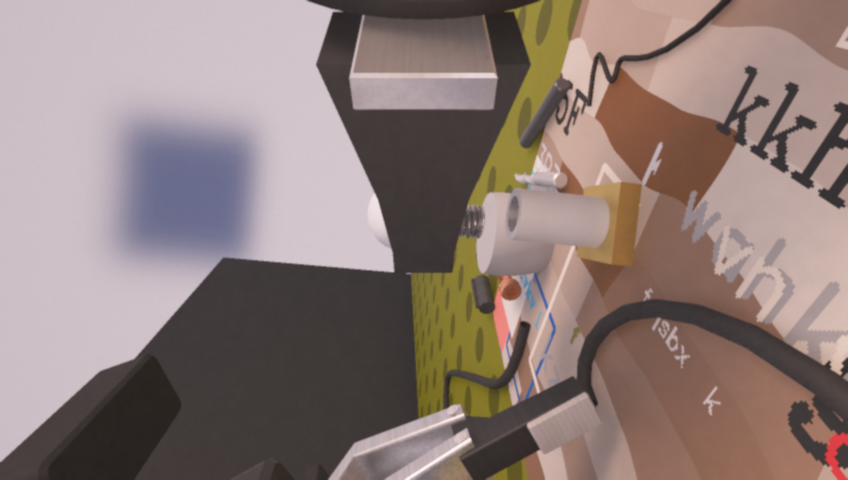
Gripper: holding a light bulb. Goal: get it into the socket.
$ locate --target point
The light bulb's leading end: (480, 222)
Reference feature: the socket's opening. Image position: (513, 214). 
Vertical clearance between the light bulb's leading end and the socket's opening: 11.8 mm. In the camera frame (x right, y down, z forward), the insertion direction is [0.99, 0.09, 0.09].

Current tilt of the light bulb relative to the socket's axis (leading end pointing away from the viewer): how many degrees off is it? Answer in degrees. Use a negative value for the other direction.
+1
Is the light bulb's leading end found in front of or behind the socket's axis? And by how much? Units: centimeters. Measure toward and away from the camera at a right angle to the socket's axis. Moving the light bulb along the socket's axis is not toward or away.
In front, 0.2 cm
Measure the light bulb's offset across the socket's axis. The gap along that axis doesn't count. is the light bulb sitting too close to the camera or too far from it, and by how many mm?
too close to the camera, 2 mm
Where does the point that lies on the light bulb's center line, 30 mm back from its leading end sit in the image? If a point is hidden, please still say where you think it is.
(395, 213)
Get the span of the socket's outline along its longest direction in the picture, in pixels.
36 px
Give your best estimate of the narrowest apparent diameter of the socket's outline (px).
10 px
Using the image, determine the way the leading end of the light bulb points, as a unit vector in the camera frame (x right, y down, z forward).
[0.99, 0.09, 0.10]
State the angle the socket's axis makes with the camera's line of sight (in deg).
74 deg
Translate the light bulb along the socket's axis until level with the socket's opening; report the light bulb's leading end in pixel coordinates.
(513, 225)
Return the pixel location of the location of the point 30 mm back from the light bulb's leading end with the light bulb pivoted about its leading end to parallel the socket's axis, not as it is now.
(395, 213)
